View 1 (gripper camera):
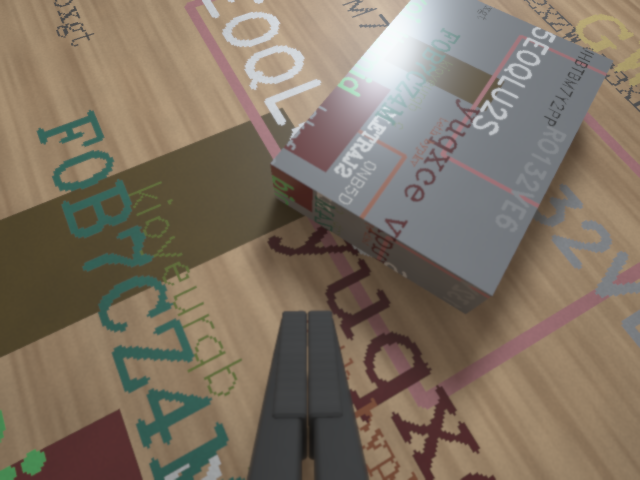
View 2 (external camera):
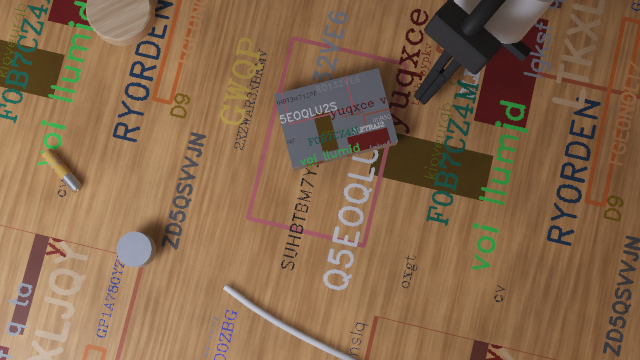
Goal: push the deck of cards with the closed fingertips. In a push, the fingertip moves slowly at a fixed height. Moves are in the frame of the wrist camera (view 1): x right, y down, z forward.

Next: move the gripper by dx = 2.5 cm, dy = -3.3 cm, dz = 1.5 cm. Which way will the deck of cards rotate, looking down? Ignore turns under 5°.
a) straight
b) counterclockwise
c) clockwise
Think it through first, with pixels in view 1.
The push goes from (307, 328) to (394, 204).
In view 1, it goes mostly up.
The center of mass is at (445, 128).
The push's line passes through the center of mass.
Pushing up, through the center of mass, slides it with almost no turn.
Answer: a

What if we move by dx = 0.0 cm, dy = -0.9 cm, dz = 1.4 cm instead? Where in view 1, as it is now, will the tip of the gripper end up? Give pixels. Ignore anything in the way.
(308, 287)

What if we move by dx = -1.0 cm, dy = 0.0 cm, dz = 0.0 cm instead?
(269, 328)

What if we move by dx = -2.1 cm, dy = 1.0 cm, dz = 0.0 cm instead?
(224, 366)
